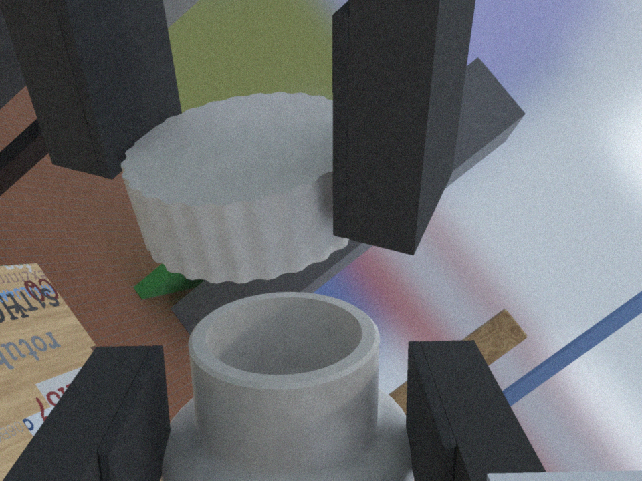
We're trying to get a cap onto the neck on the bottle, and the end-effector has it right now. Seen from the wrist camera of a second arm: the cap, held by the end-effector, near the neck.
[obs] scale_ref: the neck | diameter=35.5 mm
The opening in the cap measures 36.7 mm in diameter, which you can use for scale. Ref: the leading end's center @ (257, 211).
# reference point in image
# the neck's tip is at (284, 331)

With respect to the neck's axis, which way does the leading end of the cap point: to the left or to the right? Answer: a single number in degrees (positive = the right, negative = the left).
8
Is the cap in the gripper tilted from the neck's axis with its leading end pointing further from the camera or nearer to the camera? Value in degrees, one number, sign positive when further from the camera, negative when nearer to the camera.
13
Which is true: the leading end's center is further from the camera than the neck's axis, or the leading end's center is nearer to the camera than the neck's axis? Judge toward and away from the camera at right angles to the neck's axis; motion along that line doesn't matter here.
further
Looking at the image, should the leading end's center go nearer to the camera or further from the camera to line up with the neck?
nearer
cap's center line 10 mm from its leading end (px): (247, 162)
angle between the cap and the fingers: 8°
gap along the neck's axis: 22.6 mm
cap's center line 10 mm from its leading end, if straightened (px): (255, 157)
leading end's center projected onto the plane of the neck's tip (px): (263, 323)
